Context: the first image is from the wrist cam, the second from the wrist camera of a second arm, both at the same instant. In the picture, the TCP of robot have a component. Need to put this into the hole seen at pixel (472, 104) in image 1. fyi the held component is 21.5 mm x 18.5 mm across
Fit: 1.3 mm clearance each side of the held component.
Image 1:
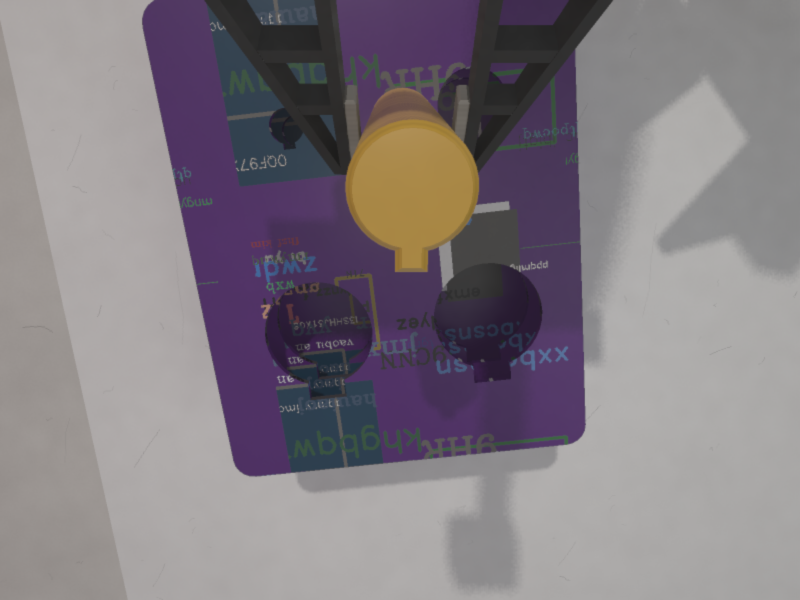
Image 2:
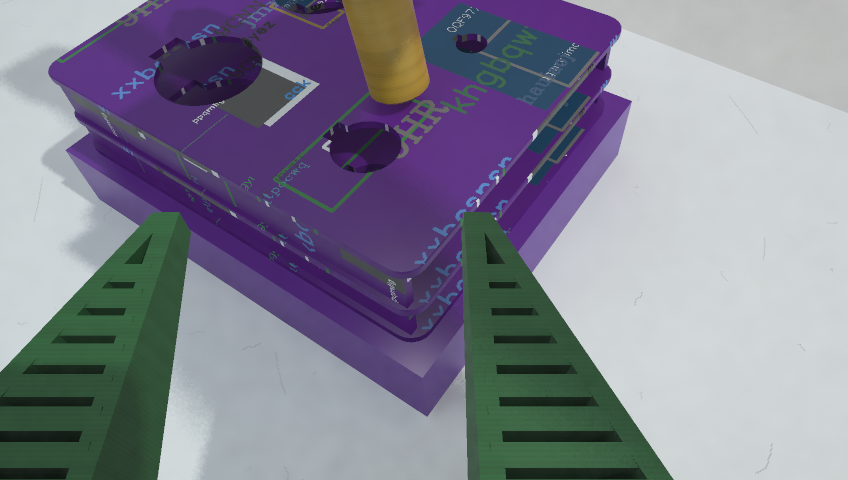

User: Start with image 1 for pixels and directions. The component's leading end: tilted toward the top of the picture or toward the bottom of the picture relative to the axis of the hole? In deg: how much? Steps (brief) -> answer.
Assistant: Leading end at (402, 121)
50 mm back along its center line: (406, 147)
If it were straight, that would be at (404, 97)
The difference has a component of 49.0 px toward the bottom of the picture
At about 5.18 px/mm, that's 49.0 / 5.18 = 9.5 mm
Its tail end leans asin(9.5 / 50) = 11° that way, so its leading end points toward the top of the picture
Answer: Up, 11°

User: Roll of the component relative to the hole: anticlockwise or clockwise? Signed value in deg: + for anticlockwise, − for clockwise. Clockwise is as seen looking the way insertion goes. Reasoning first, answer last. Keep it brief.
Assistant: Across its leading end, its midline runs from (374, 121) to (430, 121)
Matched to the hole, that would run from (374, 124) to (430, 118)
So it's rolled about 6° clockwise
Answer: -6

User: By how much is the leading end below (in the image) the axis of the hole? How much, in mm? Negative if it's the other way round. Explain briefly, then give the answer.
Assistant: Leading end at (402, 121), hole at (472, 104)
Gap along the axis ≈ 4.7 mm
Pushed straight in, it lands at (402, 123)
Its miss has a component of 18.7 px toward the bottom of the picture
Scale that way ≈ 3.51 px/mm
Offset = 18.7 / 3.51 = 5.3 mm
Answer: 5.3
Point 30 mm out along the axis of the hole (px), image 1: (489, 88)
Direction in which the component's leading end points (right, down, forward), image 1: [-0.01, -0.42, 0.91]
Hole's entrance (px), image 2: (365, 146)
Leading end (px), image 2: (400, 88)
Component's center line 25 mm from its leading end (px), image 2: (380, 11)
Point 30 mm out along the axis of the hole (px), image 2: (351, 61)
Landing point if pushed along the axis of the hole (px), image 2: (401, 100)

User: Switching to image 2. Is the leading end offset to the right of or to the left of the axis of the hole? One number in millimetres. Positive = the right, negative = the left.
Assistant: 12.4

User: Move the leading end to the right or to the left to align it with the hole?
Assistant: Left
